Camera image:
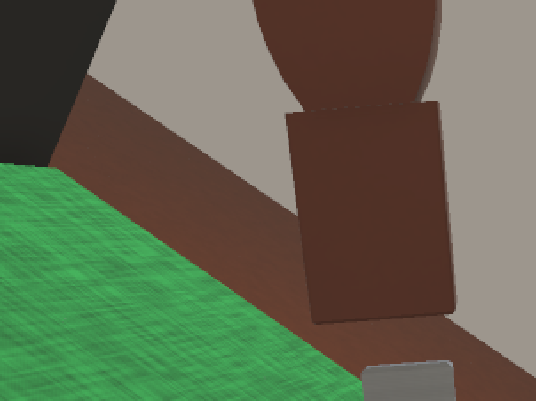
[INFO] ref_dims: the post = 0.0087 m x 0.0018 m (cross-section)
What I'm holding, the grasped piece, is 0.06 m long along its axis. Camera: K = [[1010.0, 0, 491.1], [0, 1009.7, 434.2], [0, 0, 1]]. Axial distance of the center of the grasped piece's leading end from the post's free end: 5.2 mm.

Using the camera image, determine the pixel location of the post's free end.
[406, 363]
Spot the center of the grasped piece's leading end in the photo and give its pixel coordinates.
[386, 314]
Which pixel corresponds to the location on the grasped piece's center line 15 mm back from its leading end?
[368, 145]
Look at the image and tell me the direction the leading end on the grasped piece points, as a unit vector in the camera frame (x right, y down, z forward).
[0.08, 0.96, 0.28]
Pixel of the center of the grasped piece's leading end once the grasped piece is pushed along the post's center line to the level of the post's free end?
[392, 369]
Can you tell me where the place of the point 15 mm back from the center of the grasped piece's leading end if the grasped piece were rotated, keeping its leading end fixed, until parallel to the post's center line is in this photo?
[368, 145]
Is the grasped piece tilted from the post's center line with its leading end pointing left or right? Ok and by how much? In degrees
0°
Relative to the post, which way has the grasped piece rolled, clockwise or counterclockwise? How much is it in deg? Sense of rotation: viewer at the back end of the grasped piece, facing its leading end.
0°
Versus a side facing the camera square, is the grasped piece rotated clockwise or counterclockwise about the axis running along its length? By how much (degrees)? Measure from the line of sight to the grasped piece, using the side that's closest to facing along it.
6° clockwise
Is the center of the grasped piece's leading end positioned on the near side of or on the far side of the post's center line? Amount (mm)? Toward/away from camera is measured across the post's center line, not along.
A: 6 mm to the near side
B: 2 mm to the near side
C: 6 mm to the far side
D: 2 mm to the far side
B
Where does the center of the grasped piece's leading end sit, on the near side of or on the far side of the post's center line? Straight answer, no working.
near side
